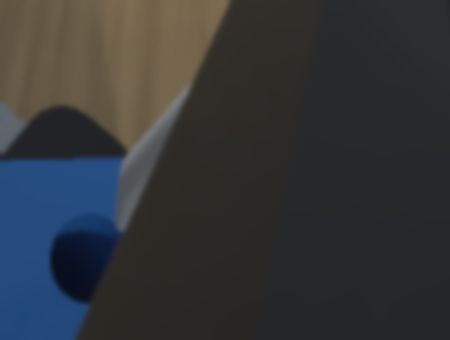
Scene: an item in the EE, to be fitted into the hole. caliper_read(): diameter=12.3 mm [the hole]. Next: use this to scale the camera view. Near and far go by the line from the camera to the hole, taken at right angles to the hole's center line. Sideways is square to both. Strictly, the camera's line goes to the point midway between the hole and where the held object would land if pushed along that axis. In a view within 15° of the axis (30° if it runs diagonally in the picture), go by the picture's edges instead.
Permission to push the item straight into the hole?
Yes. It's lined up and straight, so guide it straight in.
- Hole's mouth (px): (90, 256)
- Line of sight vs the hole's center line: 32.0°
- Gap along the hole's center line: 11 mm
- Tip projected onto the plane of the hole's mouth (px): (90, 257)
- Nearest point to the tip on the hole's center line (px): (124, 220)
